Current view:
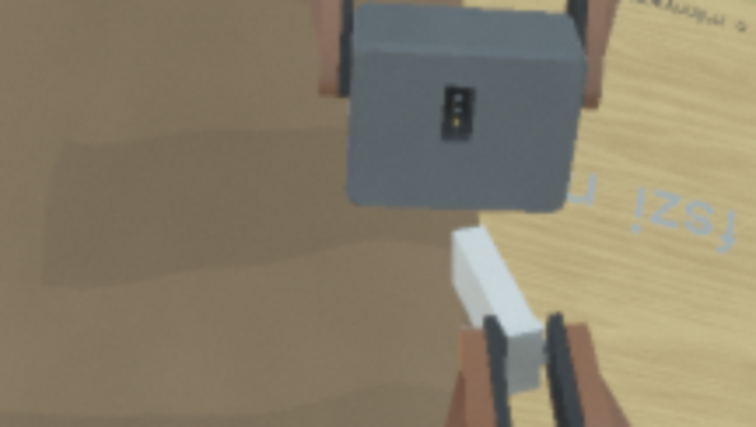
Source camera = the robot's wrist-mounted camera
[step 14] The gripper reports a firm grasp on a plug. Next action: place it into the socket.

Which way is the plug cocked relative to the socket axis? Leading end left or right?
Left
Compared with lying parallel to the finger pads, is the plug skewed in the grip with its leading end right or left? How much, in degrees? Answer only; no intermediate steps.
14° left
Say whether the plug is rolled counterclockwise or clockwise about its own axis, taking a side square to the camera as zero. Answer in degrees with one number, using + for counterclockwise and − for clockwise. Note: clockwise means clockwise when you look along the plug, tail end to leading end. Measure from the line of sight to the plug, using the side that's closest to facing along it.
-22
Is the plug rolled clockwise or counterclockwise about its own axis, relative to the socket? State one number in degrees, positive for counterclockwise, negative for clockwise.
5
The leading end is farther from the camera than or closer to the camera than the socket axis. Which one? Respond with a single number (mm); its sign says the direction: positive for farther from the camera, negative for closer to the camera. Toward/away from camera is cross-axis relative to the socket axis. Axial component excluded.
12.0
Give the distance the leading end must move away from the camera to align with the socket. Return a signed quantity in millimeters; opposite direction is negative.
-12.0
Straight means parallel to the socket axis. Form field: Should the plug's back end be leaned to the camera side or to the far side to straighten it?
The back end should be leaned 3° to the camera side.
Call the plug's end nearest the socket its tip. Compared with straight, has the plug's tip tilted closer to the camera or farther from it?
Closer to the camera.
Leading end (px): [467, 253]
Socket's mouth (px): [458, 114]
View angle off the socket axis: 30°
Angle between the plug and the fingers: 14°
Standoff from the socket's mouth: 23.8 mm
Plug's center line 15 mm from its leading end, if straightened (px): [474, 313]
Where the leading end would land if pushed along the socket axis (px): [458, 173]
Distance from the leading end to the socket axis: 12.0 mm
